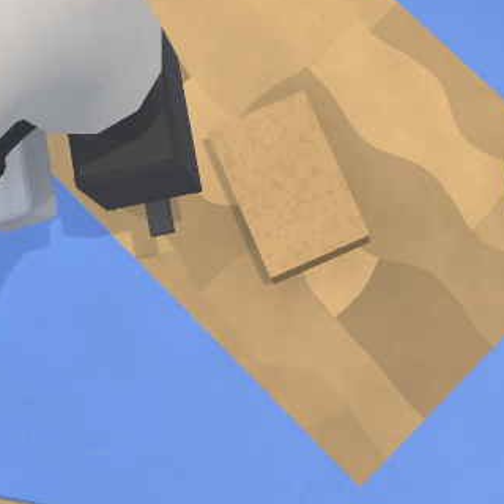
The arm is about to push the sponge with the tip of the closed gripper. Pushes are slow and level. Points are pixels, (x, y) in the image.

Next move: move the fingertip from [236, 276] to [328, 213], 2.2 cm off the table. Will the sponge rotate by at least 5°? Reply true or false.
true

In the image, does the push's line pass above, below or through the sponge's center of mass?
Below it
